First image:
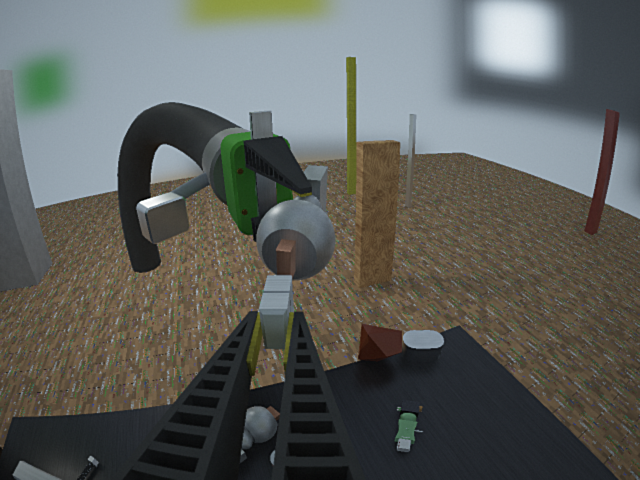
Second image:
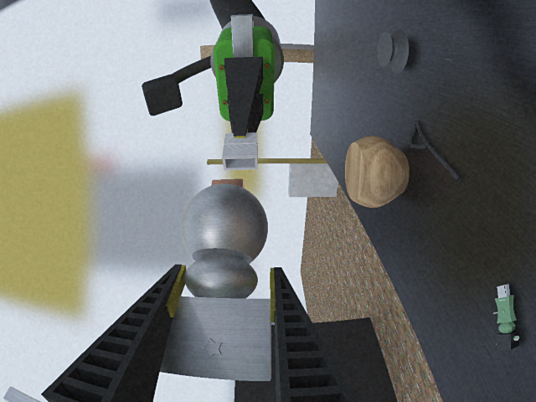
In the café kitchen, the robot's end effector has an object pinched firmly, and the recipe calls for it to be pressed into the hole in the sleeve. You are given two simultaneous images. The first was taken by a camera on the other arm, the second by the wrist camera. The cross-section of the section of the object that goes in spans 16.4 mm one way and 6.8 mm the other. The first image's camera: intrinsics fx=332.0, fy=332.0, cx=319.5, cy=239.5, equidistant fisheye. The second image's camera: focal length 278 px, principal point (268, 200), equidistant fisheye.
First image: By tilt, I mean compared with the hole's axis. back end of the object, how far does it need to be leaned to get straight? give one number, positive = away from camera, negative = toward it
+4°
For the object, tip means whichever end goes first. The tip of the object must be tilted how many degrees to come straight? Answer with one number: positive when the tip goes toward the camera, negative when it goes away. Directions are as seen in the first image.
+4°
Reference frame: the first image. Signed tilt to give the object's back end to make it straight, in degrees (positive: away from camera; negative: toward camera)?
+4°
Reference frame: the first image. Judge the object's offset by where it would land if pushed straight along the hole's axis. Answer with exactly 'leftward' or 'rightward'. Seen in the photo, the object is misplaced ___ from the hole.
leftward
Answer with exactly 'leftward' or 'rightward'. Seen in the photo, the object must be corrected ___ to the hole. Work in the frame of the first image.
rightward
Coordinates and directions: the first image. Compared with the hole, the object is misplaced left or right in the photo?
Left
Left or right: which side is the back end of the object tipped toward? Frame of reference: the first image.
Right
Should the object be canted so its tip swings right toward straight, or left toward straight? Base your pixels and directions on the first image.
Right
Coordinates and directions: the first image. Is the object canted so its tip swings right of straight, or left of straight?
Left
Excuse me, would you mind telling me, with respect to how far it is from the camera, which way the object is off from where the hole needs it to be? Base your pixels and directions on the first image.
Too near the camera
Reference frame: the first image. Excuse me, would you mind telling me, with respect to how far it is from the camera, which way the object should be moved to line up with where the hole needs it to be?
Farther from the camera
